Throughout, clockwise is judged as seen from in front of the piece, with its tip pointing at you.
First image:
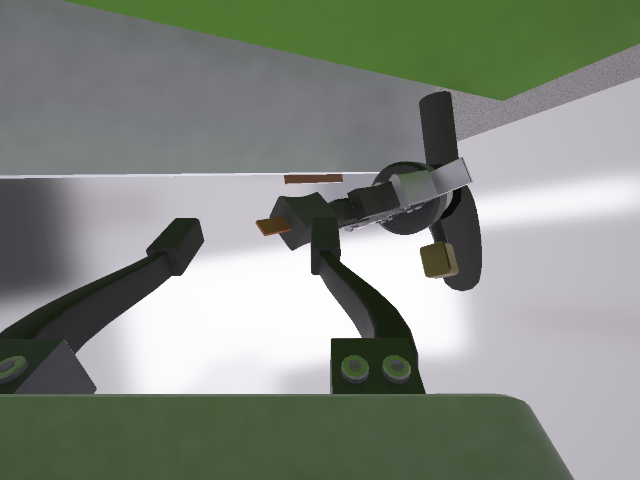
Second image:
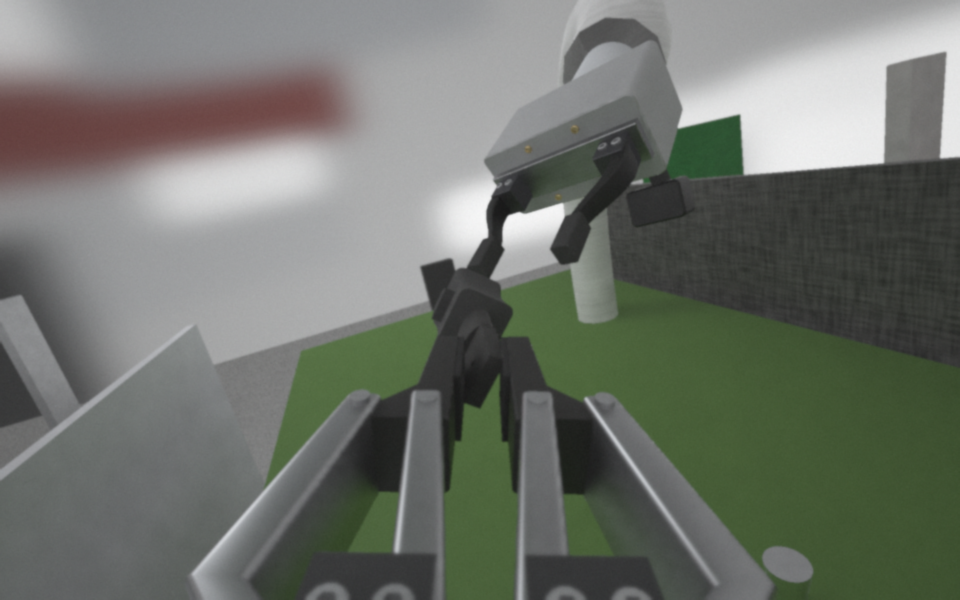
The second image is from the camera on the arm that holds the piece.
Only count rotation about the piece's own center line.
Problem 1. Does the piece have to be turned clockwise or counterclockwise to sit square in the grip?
Clockwise
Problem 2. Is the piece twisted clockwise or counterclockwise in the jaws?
Counterclockwise
